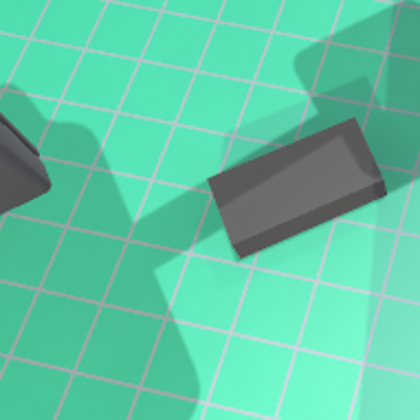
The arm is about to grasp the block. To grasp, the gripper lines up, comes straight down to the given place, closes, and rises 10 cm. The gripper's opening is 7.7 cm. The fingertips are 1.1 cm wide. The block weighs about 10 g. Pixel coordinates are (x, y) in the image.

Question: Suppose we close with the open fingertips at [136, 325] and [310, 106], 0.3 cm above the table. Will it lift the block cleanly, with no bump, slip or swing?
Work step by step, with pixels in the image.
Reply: Way in: clear.
The fingers overlap it by 0.9 cm from their tips.
They only catch its edge, so the first finger pushes it aside.
Answer: No.
